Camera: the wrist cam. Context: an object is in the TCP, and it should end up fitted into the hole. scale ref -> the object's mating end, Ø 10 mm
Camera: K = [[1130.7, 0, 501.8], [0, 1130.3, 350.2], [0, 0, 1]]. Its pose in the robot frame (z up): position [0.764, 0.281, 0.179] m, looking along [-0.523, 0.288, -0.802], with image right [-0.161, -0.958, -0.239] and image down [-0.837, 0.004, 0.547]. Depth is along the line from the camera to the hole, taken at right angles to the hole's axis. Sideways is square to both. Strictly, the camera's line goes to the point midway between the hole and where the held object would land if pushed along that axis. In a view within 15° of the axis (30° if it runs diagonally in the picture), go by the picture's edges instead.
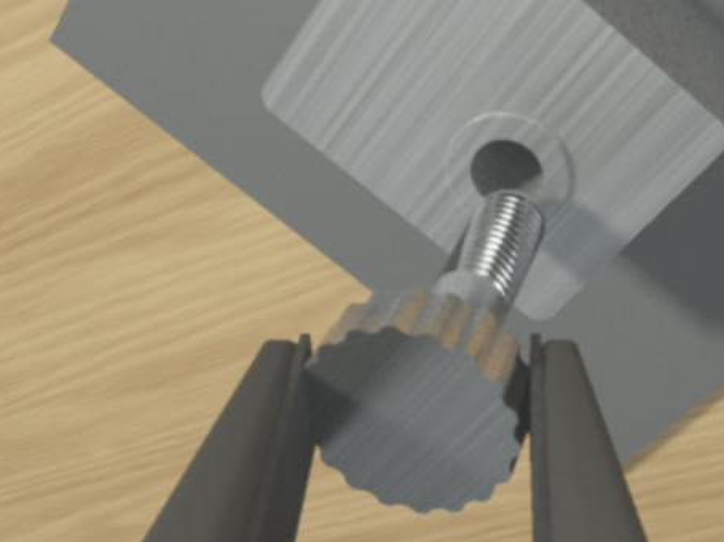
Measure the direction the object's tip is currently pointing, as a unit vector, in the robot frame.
[0.00, 0.00, -1.00]
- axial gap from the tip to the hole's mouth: 7 mm
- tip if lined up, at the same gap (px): [495, 195]
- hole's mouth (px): [506, 174]
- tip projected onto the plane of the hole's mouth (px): [522, 199]
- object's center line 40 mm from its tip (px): [423, 391]
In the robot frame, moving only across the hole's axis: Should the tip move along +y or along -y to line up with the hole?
+y
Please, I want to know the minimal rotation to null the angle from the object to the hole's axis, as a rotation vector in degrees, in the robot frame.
[0, 0, 0]
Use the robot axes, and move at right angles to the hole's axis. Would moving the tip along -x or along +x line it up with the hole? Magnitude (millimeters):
+x, 4 mm
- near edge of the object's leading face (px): [526, 193]
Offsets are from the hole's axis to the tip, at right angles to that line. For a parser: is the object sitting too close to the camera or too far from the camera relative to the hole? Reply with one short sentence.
It is too far from the camera.
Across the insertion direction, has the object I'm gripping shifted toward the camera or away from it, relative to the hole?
It has shifted away from the camera.
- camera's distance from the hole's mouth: 15.8 cm
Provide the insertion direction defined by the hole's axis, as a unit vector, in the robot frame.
[0.00, 0.00, -1.00]
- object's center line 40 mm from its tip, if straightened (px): [423, 391]
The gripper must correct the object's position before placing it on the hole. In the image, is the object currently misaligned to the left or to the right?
To the right
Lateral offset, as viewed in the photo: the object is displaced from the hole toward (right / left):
Right
